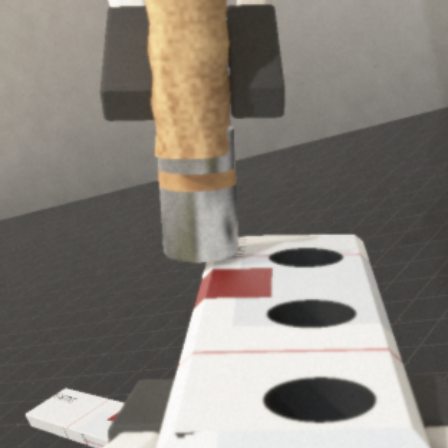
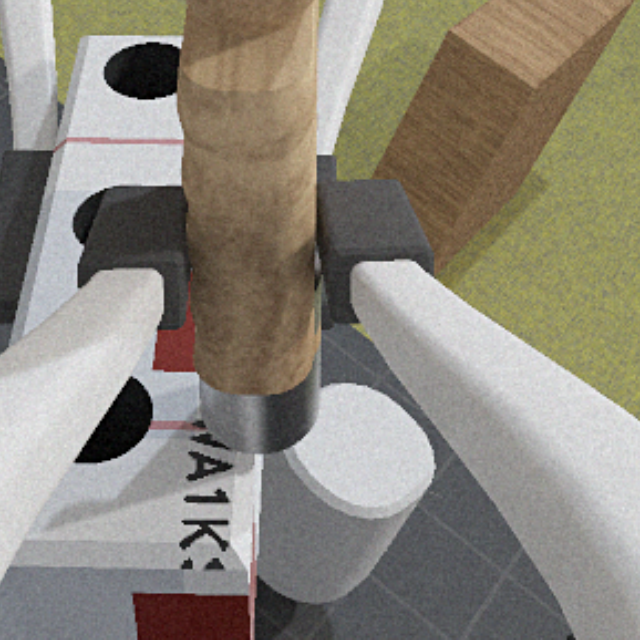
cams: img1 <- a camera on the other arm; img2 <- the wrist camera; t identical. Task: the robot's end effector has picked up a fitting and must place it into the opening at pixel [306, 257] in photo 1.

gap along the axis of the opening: 1 mm
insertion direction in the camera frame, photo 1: [0.01, 0.94, 0.35]

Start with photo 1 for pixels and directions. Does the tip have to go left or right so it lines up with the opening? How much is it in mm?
20 mm right
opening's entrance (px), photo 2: (92, 414)
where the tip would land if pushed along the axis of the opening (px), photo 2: (260, 415)
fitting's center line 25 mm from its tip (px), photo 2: (256, 258)
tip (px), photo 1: (201, 252)
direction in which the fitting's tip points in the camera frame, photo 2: [0.00, 0.77, 0.64]

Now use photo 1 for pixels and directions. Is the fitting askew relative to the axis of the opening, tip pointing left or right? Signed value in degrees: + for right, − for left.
0
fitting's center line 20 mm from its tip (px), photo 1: (195, 146)
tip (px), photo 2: (260, 408)
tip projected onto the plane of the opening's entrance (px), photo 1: (201, 259)
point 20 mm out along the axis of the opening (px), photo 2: (76, 298)
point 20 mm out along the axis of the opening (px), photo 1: (305, 151)
